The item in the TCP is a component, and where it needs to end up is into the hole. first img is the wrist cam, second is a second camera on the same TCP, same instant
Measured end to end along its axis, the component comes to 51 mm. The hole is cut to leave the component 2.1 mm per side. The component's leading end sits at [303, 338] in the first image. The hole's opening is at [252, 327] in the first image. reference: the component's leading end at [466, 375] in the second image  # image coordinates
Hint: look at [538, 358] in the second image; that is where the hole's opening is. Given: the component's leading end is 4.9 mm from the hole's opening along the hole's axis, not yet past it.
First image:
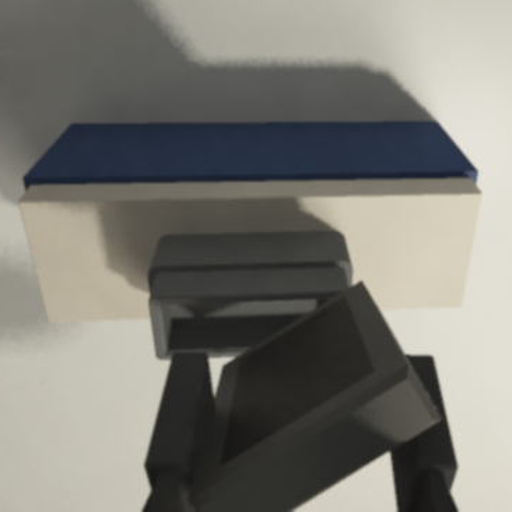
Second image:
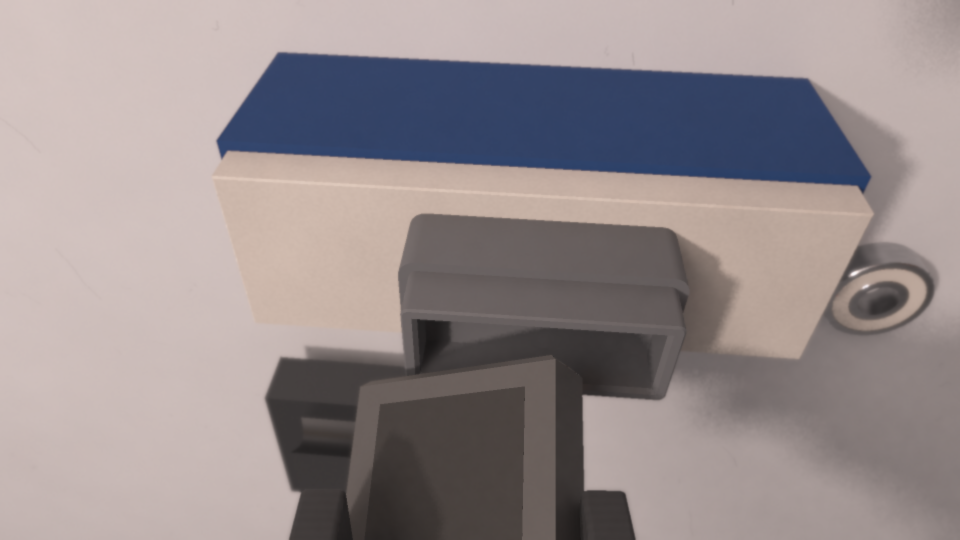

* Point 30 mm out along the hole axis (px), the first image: [249, 430]
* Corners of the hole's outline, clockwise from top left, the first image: [160, 307], [339, 300], [337, 345], [166, 352]
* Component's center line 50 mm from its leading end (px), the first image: [316, 461]
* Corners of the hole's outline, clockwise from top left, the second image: [416, 322], [668, 338], [652, 392], [419, 376]
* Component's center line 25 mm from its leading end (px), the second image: [457, 527]
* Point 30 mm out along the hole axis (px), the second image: [536, 513]
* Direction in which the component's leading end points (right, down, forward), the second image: [0.05, -0.90, 0.44]
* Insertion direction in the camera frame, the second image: [0.07, -0.66, 0.74]
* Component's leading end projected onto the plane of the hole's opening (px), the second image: [468, 354]
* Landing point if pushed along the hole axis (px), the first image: [302, 324]
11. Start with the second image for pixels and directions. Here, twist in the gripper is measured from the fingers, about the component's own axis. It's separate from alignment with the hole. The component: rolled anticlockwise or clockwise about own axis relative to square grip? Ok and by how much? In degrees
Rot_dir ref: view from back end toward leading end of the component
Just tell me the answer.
Anticlockwise, 32.1°
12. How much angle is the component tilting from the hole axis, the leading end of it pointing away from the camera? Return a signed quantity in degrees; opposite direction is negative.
-21.9
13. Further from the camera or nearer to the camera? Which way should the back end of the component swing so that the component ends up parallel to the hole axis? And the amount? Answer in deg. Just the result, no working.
Nearer, 21.9°
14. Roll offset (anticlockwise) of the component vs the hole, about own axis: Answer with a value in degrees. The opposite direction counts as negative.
31.0
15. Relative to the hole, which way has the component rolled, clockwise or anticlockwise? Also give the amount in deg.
Anticlockwise, 31.0°
